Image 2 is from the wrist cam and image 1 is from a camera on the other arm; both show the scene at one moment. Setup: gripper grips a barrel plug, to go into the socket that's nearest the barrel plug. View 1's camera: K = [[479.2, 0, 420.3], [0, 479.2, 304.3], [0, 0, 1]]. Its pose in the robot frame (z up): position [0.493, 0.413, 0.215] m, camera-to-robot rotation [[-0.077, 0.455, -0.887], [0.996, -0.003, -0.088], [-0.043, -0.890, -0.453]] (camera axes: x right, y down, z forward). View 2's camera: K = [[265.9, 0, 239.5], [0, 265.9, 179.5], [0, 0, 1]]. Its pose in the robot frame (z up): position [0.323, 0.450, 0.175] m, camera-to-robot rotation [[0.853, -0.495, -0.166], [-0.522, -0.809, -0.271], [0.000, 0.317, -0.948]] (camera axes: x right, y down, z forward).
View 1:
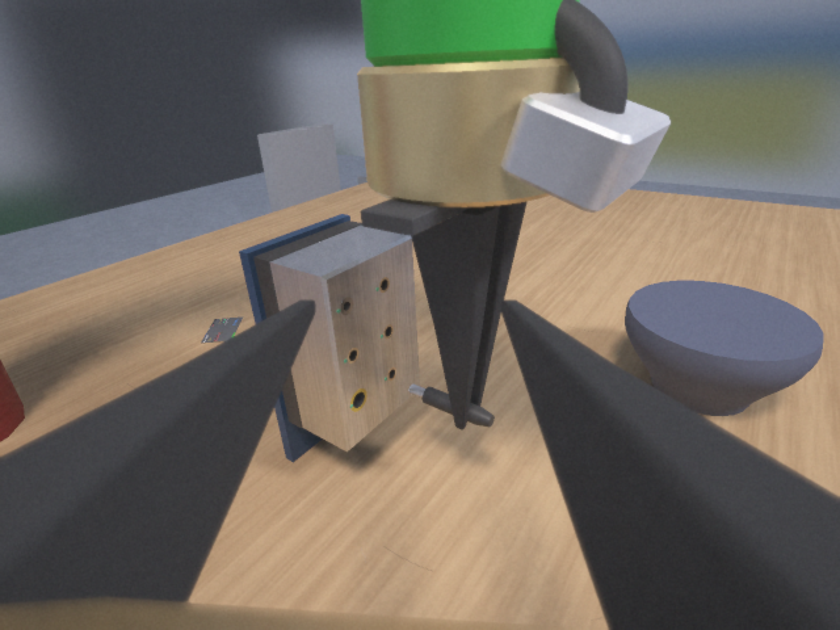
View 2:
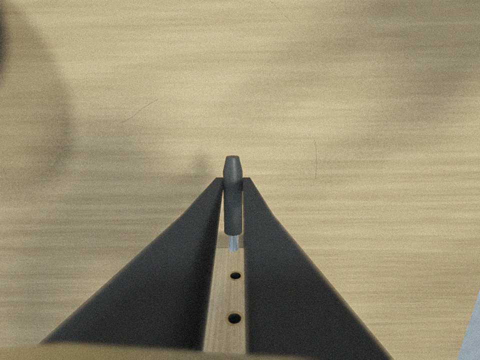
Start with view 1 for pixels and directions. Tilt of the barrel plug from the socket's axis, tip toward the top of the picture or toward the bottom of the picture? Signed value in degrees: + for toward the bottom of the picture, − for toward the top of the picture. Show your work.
Tip at (411, 388)
50 mm back along its center line: (491, 421)
If it were straight, that would be at (491, 421)
The difference has a component of 0.0 px toward the bottom of the picture
At about 2.03 px/mm, that's 0.0 / 2.03 = 0.0 mm
Its tail end leans asin(0.0 / 50) = 0° that way
Answer: 0
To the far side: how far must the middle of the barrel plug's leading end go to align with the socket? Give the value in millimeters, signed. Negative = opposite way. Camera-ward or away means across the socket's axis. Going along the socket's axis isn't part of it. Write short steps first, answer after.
View 1: tip at (411, 388), socket at (392, 374)
View 2: tip at (233, 249), socket at (235, 275)
Let g be the gap along the axis, d the offset away from view 1's camera, and s the offset downward in view 1
s ≈ 3.3 mm
In view 1 it looks 12.7 mm out along the axis: 0.84 g + 0.55 d = 12.7
In view 2 it looks -1.0 mm across the axis (right is positive): -0.71 d + 0.7 s = -1.0
Solving: g = 12.1 mm, d = 4.7 mm
Answer: -4.7
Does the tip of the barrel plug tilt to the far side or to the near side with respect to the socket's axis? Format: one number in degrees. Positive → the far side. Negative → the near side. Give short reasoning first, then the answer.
If it were straight, the barrel plug would be seen about 60° from end-on
It's seen about 60° from end-on
Its tail end leans 60 - 60 = 0°
Answer: 0
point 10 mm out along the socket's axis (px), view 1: (406, 379)
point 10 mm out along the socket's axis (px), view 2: (235, 259)
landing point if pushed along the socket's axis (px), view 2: (233, 269)
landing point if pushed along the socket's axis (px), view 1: (393, 381)
